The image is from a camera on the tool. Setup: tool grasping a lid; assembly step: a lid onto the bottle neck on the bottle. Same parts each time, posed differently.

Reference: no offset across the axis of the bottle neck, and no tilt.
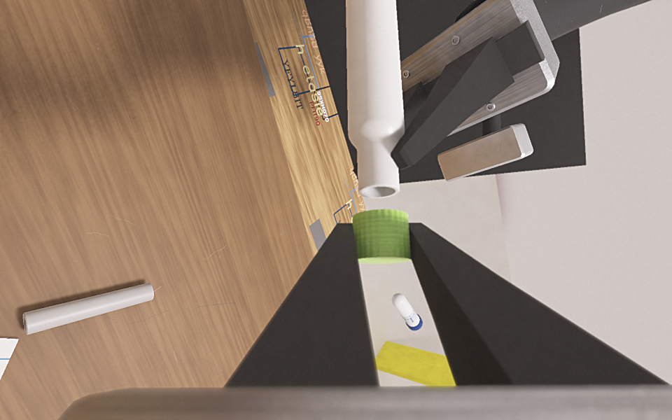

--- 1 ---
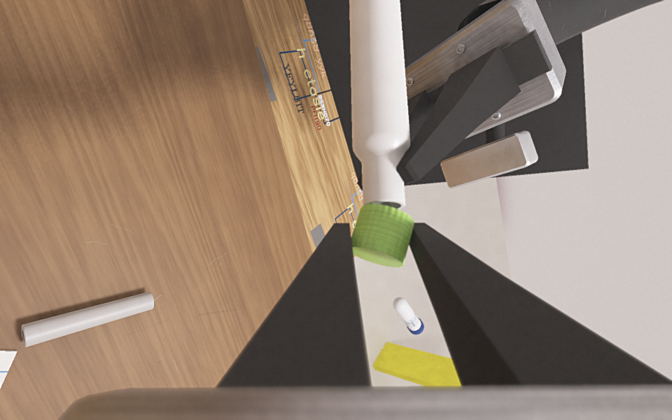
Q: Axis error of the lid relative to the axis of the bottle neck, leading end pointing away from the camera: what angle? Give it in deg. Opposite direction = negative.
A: +7
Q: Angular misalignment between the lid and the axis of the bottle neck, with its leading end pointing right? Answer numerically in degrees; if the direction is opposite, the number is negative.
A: +17
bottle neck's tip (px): x=383, y=206
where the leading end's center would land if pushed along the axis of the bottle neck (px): x=386, y=207
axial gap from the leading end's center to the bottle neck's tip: 3.7 mm

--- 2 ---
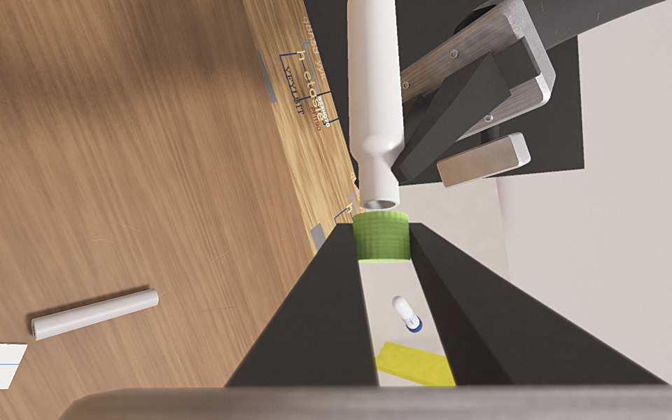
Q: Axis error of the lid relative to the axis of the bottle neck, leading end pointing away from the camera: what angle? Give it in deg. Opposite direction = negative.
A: -2
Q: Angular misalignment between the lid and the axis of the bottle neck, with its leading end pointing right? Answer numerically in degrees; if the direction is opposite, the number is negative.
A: 0
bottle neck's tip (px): x=379, y=205
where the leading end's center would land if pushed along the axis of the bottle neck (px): x=379, y=201
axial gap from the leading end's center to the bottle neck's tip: 6.7 mm

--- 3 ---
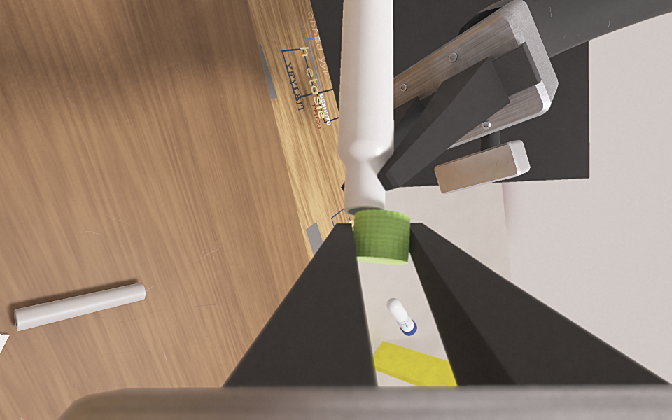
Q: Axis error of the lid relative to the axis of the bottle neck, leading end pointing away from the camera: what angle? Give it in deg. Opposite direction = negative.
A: 0
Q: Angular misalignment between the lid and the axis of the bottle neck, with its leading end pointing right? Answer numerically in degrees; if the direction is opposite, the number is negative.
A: +3
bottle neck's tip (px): x=364, y=212
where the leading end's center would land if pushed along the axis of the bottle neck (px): x=382, y=211
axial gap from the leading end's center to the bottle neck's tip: 2.3 mm

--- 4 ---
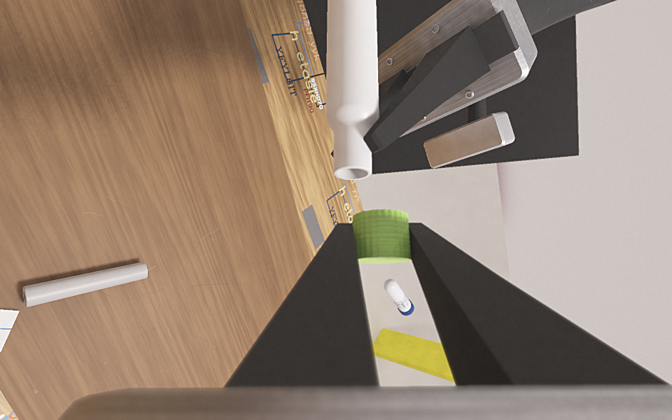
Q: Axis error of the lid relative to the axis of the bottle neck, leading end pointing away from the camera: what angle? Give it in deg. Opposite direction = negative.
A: +2
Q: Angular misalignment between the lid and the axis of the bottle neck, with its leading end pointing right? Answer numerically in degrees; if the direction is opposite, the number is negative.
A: -1
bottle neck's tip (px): x=352, y=173
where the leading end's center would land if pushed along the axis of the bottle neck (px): x=378, y=168
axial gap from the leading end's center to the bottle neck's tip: 20.5 mm

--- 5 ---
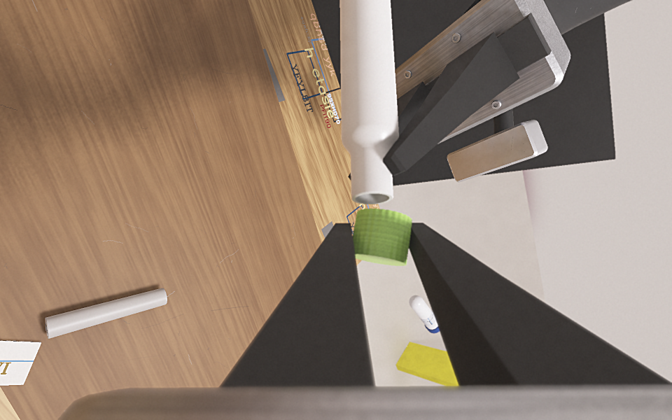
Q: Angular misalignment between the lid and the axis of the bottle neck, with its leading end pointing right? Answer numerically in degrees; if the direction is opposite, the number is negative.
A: +11
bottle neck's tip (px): x=372, y=198
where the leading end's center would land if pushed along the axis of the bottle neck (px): x=383, y=200
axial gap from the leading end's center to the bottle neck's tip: 7.1 mm

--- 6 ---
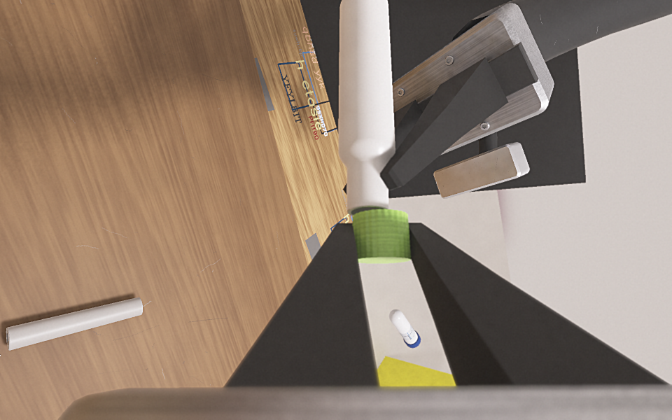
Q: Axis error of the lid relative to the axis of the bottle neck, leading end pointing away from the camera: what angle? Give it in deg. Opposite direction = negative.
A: -2
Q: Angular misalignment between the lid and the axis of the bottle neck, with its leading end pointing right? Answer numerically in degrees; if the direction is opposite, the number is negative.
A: -1
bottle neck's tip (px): x=367, y=212
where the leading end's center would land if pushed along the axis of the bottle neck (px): x=379, y=212
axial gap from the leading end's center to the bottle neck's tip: 1.6 mm
